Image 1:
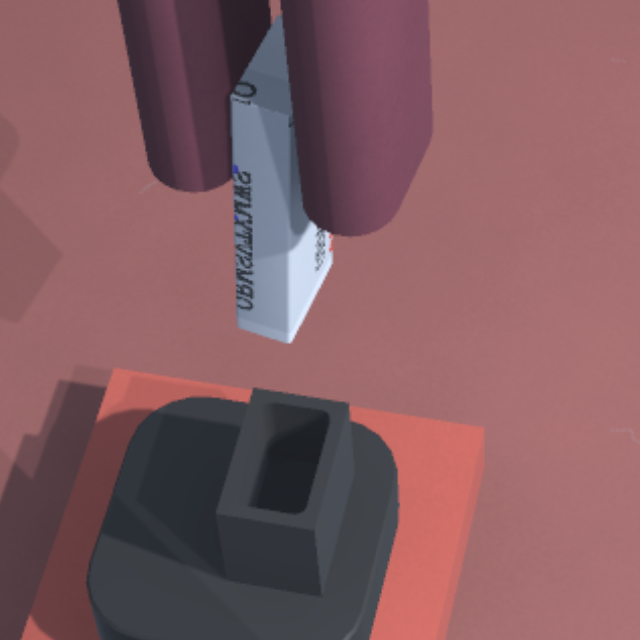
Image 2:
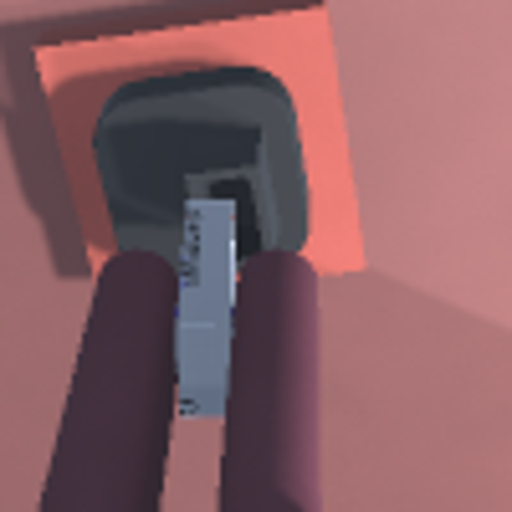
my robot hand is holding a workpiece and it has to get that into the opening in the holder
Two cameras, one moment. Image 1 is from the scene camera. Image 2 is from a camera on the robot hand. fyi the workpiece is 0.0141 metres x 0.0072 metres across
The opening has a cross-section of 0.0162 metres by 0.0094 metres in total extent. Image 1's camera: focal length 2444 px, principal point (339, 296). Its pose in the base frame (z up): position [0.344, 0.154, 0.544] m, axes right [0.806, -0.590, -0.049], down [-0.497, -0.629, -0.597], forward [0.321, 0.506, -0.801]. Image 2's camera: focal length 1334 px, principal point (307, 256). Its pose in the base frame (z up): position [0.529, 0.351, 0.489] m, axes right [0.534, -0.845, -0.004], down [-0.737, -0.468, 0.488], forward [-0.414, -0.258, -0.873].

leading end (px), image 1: (284, 294)
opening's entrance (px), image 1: (283, 457)
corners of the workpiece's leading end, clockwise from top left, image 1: (279, 245), (333, 262), (290, 345), (235, 327)
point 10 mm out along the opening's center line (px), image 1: (277, 414)
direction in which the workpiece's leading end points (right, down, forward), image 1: [-0.02, 0.62, 0.78]
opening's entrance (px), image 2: (231, 220)
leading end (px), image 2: (211, 239)
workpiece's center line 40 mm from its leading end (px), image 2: (205, 369)
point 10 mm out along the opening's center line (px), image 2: (228, 247)
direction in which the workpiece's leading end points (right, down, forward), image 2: [-0.05, -0.44, 0.90]
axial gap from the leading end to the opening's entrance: 23.3 mm
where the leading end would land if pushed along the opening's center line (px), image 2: (220, 175)
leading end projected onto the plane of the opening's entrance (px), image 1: (296, 400)

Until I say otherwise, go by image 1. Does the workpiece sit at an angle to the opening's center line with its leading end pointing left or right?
left

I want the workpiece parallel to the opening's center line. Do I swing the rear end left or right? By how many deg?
left, 4°

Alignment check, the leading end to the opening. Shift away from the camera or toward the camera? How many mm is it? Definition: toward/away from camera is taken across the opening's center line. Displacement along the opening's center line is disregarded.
toward, 8.6 mm

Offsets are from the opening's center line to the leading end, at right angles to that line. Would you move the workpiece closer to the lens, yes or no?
Yes

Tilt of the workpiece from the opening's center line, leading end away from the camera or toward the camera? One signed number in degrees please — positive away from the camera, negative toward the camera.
-1

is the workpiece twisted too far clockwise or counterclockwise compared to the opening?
clockwise

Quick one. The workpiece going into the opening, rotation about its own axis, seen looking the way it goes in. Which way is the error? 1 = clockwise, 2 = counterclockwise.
1
